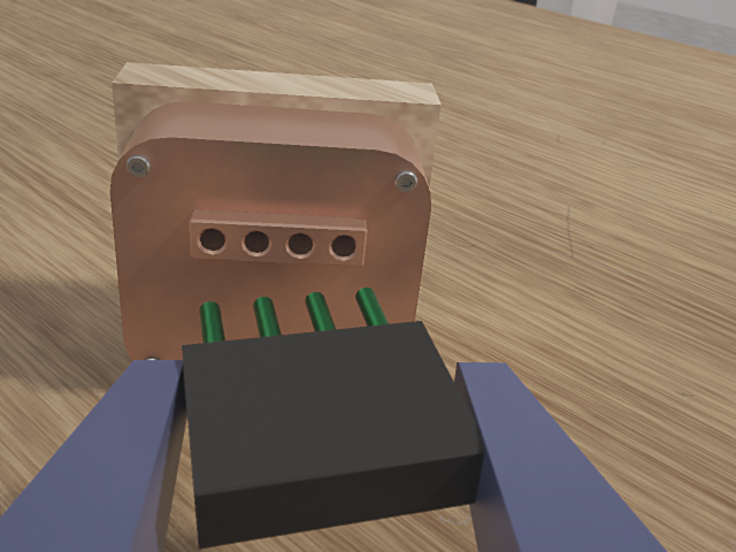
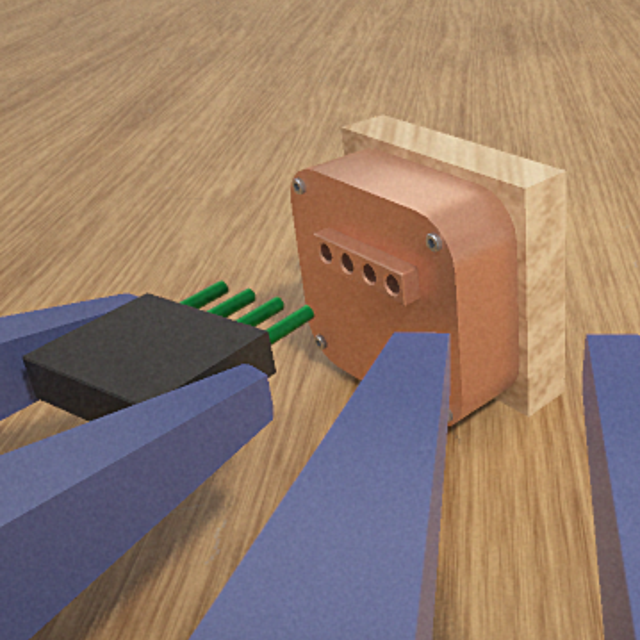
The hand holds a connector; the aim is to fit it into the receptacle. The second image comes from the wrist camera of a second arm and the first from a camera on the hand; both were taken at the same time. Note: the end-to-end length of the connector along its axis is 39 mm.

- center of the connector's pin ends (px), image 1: (289, 302)
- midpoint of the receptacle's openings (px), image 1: (278, 244)
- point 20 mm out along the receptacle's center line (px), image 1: (273, 304)
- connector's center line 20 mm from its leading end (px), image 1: (314, 387)
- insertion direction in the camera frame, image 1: [-0.06, -0.52, 0.85]
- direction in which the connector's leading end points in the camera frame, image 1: [-0.25, -0.53, 0.81]
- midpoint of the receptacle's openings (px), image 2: (356, 268)
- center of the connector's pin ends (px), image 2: (264, 299)
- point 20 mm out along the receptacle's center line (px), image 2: (280, 302)
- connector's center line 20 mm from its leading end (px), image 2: (183, 346)
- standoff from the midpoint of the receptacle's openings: 25 mm
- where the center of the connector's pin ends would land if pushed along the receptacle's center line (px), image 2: (362, 257)
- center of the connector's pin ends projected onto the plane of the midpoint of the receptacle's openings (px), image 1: (292, 227)

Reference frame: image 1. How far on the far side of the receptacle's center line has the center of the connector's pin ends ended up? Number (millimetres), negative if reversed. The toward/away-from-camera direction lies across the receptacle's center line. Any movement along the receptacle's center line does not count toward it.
-4

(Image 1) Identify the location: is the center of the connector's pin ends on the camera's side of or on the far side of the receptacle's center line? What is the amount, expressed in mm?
camera's side, 4 mm

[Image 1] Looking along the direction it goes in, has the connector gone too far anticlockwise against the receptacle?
Yes

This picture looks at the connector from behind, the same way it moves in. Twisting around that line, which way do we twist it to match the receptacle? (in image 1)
Clockwise.

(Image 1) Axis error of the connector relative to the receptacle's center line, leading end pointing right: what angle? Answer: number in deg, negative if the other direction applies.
-11

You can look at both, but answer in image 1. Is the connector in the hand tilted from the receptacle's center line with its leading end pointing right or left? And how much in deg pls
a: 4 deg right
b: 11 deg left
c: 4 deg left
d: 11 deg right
b
